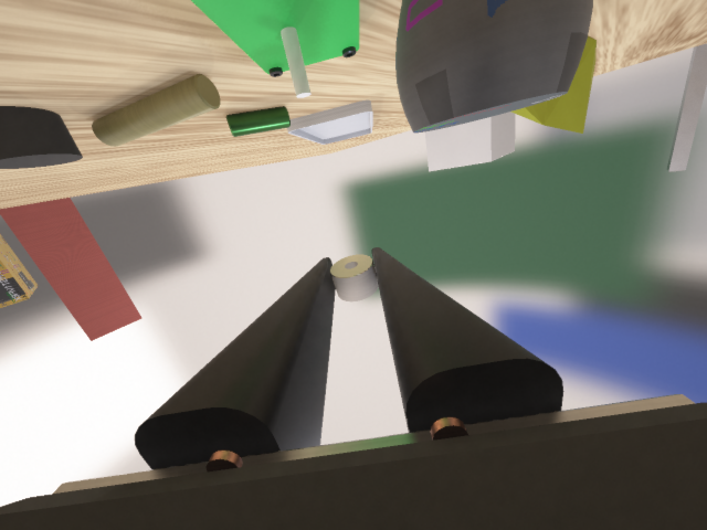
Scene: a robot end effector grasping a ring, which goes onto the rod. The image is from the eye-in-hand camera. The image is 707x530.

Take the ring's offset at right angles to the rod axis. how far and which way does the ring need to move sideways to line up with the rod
3.2 mm left

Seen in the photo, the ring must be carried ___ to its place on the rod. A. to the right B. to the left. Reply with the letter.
B

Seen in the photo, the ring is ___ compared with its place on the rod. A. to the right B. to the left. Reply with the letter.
A

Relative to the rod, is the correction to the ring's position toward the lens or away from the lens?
Toward the lens

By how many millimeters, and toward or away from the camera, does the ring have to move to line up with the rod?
3.4 mm toward the camera.

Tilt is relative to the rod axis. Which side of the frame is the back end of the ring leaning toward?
Right

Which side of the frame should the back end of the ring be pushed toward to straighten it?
Left

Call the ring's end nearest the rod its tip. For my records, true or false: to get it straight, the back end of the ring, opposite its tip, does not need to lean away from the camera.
True

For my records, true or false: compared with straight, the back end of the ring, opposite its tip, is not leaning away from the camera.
False

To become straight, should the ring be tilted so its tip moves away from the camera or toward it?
It should be tilted so its tip moves away from the camera.
